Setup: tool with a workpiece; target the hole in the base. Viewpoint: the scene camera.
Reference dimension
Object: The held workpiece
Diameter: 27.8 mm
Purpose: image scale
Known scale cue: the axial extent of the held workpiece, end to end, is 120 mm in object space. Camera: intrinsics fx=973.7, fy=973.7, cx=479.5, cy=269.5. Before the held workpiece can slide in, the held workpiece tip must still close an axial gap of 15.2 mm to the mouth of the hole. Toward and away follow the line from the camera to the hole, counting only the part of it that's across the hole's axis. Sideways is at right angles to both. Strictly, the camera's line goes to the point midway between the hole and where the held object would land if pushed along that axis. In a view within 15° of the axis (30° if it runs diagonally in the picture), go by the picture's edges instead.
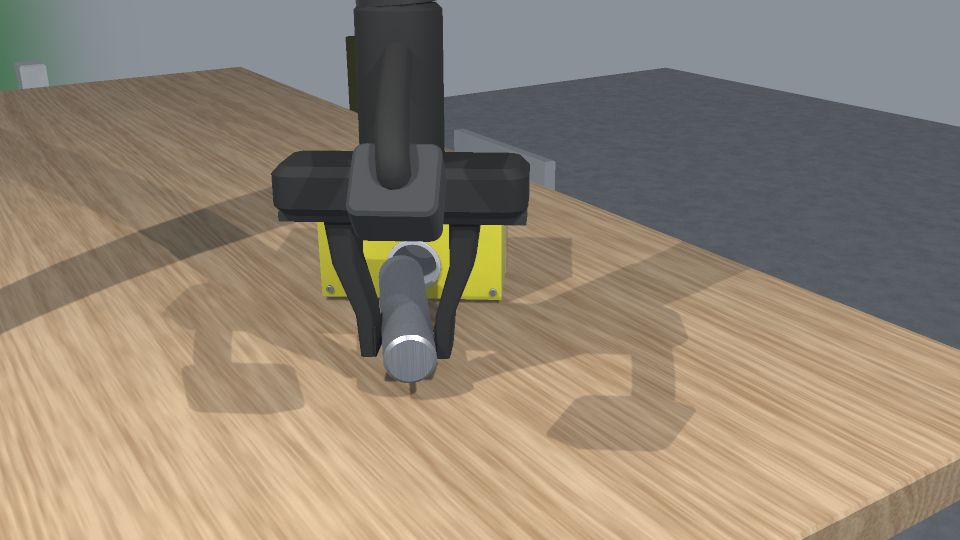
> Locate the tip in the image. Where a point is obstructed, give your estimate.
x=400, y=274

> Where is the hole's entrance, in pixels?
x=413, y=266

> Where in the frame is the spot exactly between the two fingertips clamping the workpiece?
x=408, y=349

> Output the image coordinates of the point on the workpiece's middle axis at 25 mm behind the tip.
x=402, y=290

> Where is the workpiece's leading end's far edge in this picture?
x=394, y=291

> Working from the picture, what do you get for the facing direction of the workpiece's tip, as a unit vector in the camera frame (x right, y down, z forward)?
[-0.12, -0.36, 0.92]

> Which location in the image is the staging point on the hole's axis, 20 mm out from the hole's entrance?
x=409, y=278

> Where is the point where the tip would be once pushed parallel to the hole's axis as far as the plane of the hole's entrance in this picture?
x=404, y=266

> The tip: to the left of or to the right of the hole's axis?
left

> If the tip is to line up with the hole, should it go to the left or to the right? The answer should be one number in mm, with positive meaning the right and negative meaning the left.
+5.5

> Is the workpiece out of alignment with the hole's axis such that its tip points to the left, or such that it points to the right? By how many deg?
10 degrees left

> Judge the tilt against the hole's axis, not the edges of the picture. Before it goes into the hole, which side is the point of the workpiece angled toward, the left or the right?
It's angled toward the left.

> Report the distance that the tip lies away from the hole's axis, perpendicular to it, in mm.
5.9

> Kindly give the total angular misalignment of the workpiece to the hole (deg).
11
